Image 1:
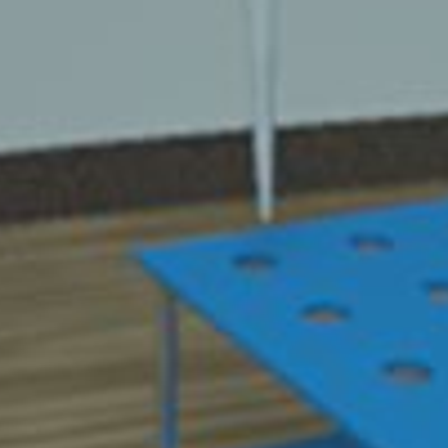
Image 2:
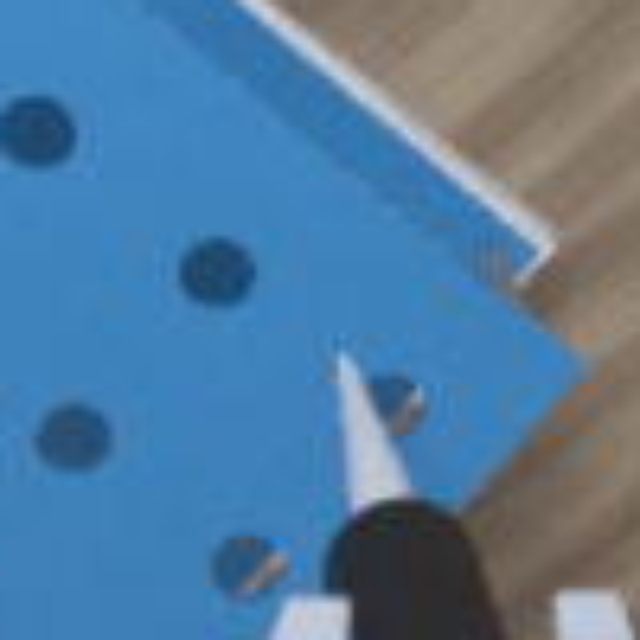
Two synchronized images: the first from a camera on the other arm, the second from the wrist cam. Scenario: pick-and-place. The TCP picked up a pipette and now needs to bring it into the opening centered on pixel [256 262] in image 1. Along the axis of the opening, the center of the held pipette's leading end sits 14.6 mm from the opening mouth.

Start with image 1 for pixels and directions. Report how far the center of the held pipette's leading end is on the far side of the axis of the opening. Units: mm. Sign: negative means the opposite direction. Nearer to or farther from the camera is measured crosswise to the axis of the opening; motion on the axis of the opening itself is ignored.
-12.7
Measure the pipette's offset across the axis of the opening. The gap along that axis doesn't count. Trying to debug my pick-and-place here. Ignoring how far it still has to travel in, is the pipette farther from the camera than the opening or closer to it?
Closer
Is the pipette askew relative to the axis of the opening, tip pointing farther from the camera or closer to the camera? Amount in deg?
closer, 1.6 degrees
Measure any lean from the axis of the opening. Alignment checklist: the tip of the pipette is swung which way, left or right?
right
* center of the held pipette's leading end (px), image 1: (265, 217)
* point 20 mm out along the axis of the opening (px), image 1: (260, 169)
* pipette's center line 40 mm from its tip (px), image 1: (260, 14)
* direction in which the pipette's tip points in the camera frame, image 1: [0.00, 0.90, 0.43]
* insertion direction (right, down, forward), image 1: [-0.07, 0.89, 0.46]
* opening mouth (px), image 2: (388, 408)
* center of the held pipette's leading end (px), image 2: (345, 360)
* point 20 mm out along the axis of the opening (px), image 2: (394, 470)
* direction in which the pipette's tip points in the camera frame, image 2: [-0.18, -0.21, 0.96]
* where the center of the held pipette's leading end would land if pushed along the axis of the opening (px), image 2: (343, 322)
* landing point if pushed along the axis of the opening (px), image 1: (262, 287)
